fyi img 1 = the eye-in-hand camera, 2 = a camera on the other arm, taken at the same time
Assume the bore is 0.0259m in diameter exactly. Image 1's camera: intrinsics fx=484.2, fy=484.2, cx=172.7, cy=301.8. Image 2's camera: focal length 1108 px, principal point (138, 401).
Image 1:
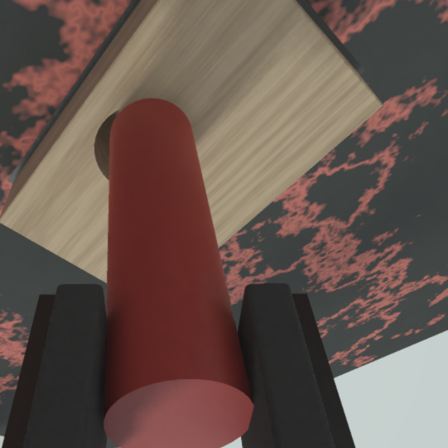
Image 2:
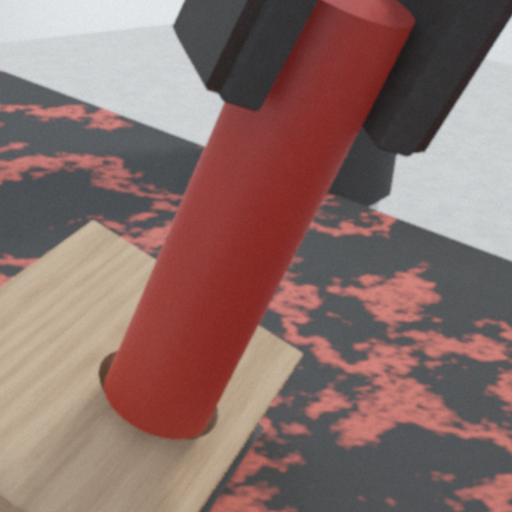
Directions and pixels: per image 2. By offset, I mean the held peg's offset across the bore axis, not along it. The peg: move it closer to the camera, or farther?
Farther

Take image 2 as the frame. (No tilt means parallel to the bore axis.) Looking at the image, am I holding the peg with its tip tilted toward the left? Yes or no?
No

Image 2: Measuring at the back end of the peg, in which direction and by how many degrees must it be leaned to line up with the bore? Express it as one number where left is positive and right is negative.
-3°
